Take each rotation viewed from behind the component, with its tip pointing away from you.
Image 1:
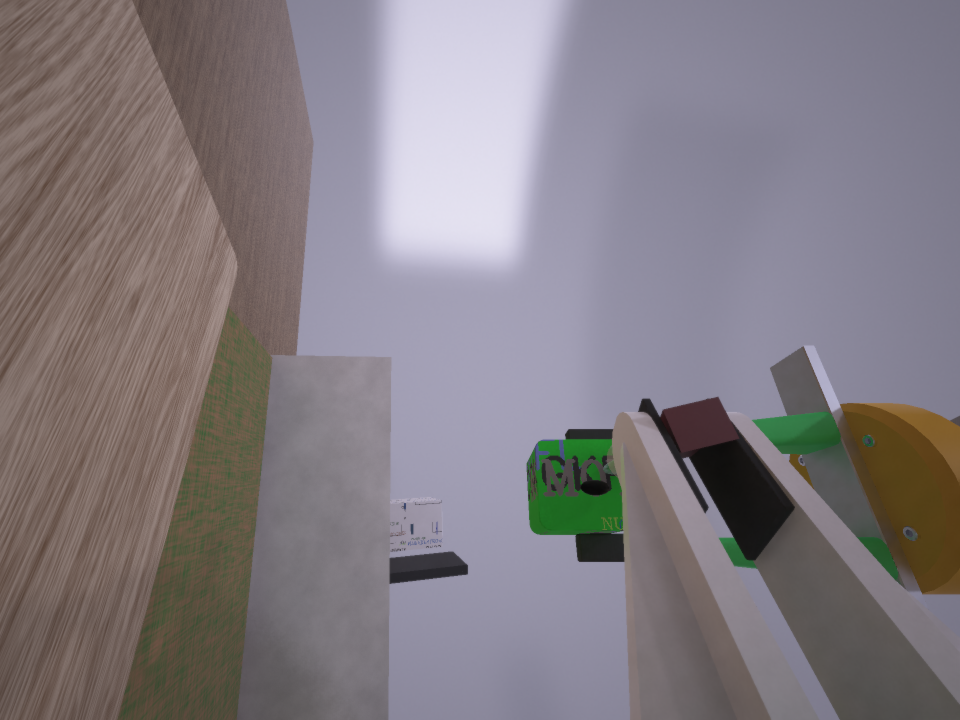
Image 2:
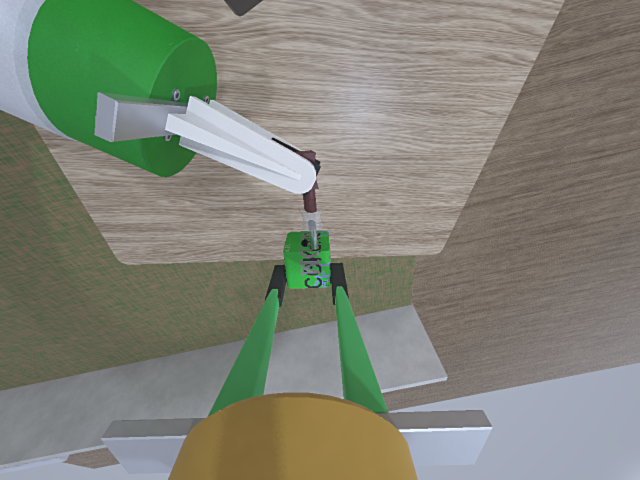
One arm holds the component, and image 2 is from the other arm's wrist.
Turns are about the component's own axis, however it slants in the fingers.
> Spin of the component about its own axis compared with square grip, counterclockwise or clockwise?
counterclockwise
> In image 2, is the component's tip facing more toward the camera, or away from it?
away
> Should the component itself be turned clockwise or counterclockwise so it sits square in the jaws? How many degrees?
clockwise, 13.0°
